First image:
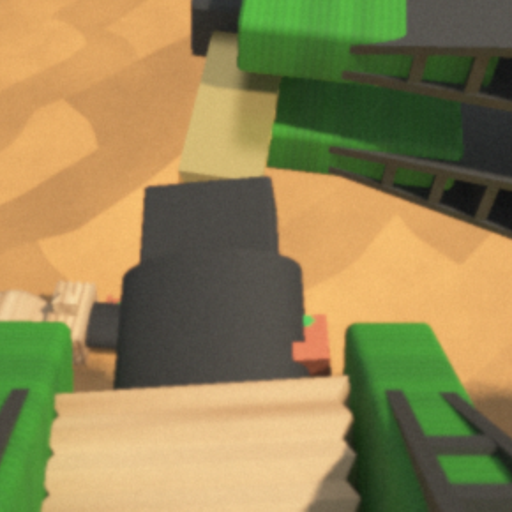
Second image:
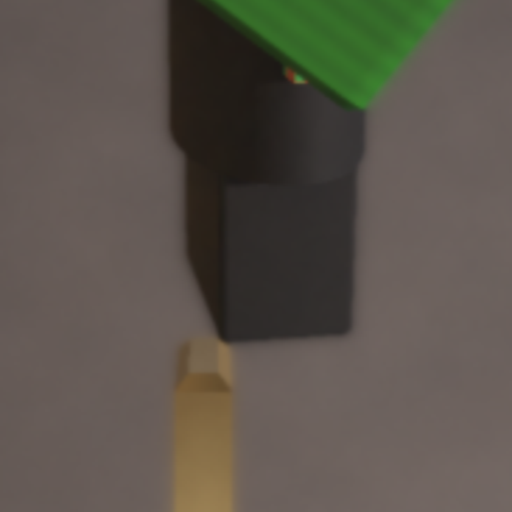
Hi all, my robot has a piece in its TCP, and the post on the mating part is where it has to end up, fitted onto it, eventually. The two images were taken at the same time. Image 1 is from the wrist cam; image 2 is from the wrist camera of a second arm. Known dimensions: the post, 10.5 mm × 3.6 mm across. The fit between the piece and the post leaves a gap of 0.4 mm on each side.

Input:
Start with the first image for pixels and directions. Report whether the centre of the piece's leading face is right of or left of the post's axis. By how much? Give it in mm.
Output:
left, 0.5 mm

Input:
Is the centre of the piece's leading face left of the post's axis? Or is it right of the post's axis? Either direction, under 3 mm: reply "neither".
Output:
neither

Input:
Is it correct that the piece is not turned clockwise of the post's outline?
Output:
Yes

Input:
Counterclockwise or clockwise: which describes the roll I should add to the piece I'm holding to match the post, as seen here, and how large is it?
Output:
Clockwise, 9°.

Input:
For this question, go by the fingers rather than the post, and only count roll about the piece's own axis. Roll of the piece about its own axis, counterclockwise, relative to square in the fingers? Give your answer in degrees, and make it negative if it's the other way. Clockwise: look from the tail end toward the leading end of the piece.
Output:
9

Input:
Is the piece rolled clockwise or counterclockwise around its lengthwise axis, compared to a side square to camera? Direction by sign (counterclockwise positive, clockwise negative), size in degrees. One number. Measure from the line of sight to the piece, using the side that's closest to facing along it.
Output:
9

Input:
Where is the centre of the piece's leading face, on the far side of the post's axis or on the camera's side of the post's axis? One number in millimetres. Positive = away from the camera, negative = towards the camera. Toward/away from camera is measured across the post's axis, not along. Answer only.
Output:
-3.6

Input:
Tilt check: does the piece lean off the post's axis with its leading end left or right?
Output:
left

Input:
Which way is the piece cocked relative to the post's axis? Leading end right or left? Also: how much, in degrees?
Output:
left, 10°
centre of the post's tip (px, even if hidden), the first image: (218, 190)
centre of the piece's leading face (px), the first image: (211, 198)
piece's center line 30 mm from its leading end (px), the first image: (210, 457)
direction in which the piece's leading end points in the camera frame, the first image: [-0.01, -0.76, 0.65]
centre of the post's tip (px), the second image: (203, 354)
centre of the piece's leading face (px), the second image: (263, 294)
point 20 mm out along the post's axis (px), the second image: (203, 33)
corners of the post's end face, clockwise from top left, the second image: (190, 337), (217, 337), (218, 373), (188, 373)
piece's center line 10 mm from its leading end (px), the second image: (264, 139)
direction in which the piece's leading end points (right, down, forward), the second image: [0.01, 0.94, 0.35]
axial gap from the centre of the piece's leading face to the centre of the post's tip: 3.9 mm
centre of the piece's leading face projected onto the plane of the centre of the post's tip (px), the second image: (262, 353)
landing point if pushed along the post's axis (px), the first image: (217, 172)
